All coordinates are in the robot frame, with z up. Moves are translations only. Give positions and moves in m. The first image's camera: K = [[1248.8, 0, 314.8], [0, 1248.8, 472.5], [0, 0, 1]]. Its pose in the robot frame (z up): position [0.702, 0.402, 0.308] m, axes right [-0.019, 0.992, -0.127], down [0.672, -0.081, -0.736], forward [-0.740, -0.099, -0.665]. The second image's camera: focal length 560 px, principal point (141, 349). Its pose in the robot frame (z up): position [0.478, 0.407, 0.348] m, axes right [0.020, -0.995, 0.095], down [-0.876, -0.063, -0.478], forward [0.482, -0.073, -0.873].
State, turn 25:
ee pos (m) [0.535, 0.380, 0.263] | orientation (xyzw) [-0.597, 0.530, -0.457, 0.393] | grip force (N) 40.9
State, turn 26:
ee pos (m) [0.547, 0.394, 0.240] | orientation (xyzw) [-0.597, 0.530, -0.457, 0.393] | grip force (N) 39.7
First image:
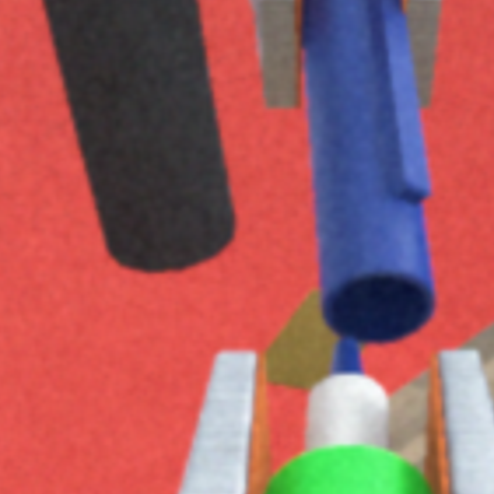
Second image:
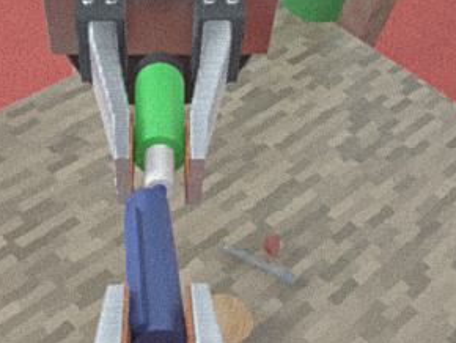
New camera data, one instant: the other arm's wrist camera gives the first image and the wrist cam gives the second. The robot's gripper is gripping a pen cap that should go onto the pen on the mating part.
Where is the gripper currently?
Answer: [0.547, 0.394, 0.240]
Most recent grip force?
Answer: 39.7 N
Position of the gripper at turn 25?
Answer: [0.535, 0.380, 0.263]
